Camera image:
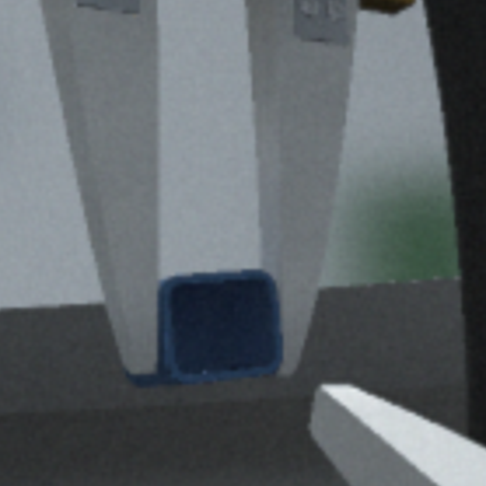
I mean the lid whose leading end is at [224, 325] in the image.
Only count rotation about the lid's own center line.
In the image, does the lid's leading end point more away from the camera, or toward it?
toward
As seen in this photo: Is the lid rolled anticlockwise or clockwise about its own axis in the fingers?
anticlockwise
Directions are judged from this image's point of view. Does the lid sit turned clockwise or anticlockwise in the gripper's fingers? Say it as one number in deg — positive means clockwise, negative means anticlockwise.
-7
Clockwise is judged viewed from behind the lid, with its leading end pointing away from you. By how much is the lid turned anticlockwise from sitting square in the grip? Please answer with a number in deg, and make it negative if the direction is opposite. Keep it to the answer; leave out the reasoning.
-7
